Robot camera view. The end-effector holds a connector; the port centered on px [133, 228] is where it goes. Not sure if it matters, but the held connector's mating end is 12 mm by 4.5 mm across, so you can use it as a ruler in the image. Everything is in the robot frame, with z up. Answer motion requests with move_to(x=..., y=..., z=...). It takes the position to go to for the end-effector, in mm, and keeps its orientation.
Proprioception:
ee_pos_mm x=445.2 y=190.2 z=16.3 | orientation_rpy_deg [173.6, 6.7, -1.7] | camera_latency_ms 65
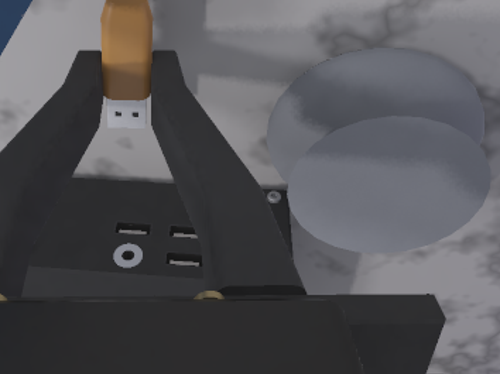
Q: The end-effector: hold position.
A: move_to(x=445.2, y=190.2, z=16.3)
